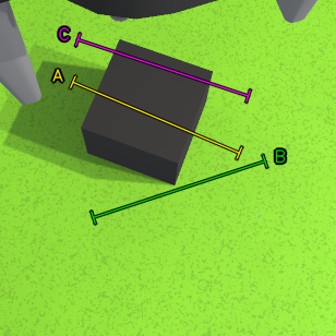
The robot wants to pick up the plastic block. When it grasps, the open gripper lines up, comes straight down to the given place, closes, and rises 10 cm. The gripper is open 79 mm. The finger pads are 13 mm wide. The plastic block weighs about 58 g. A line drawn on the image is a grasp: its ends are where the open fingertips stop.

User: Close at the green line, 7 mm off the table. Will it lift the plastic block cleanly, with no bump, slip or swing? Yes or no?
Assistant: No
